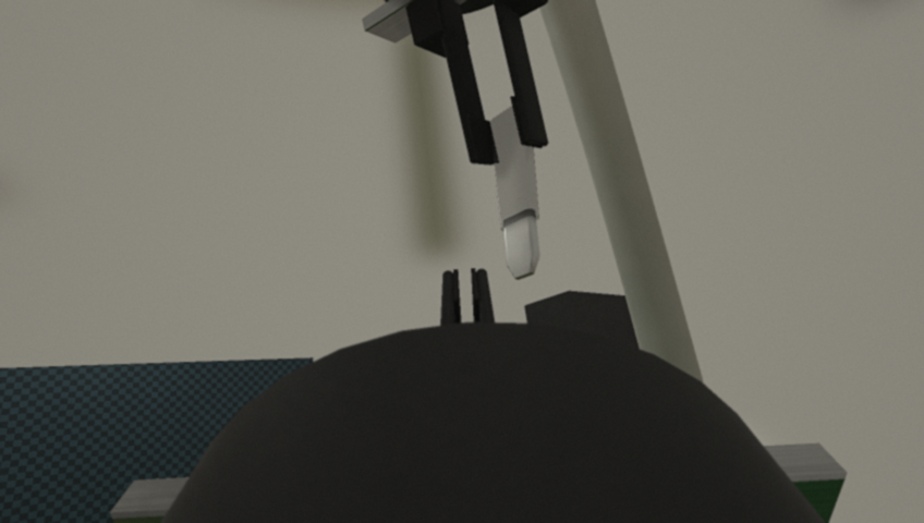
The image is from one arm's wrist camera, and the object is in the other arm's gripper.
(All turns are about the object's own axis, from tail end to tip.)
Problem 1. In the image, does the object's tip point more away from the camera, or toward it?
Toward
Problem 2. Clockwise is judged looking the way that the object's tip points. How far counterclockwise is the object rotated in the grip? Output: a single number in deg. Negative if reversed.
-9.3
